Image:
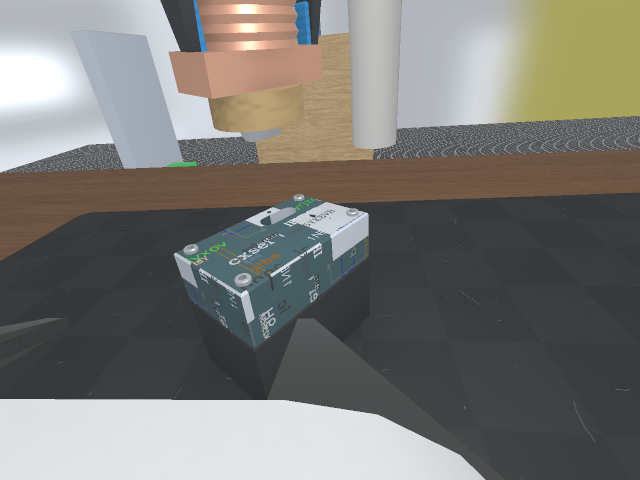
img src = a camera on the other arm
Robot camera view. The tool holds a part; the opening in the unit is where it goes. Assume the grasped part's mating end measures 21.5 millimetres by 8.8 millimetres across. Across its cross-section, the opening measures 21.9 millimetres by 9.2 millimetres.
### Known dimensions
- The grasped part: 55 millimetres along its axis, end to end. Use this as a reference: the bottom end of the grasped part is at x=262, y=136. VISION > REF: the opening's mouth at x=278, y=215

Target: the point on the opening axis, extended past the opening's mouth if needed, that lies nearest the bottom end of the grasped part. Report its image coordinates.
x=266, y=136
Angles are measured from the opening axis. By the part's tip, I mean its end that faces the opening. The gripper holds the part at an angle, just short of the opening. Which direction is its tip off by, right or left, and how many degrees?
Left, 2 degrees
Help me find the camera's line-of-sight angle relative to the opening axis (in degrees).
66
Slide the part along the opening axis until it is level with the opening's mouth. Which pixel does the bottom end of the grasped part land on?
x=275, y=215
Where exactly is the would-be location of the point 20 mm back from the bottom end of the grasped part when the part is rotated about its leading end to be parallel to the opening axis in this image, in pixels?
x=254, y=86
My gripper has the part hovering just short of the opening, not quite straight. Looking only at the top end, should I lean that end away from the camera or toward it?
Away from the camera.
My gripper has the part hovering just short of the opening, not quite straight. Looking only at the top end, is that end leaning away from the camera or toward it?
Toward the camera.
